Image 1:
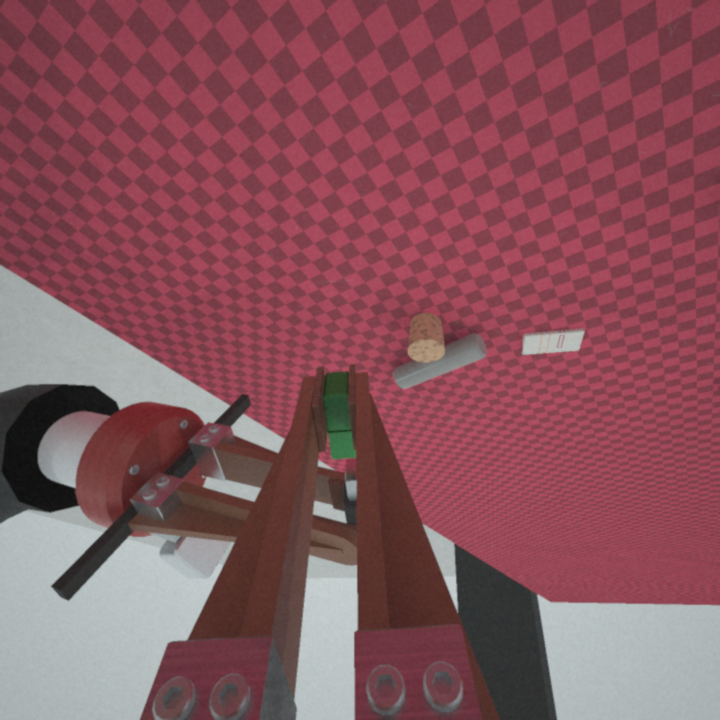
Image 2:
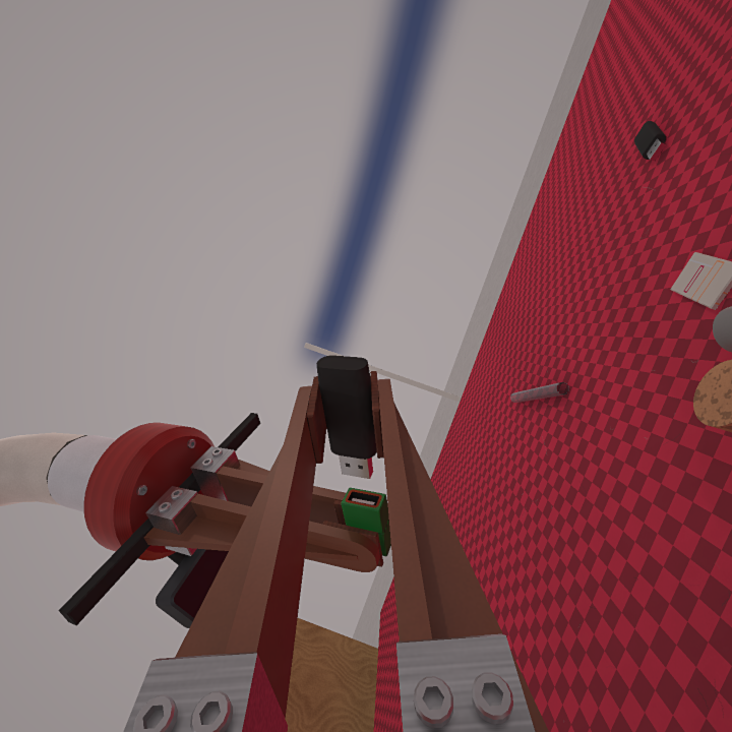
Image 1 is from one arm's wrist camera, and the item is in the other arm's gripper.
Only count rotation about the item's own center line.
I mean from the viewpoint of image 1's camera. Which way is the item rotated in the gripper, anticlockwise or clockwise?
anticlockwise
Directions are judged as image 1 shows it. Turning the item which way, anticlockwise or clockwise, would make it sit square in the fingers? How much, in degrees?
20° clockwise
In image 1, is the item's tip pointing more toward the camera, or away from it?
toward
